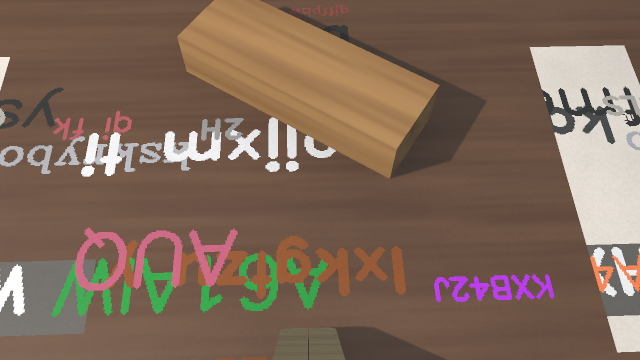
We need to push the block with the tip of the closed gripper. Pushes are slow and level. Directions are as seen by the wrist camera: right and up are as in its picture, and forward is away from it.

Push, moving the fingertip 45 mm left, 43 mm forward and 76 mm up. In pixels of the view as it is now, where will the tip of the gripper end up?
[159, 40]

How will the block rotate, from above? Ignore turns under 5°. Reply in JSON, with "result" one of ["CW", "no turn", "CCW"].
{"result": "no turn"}
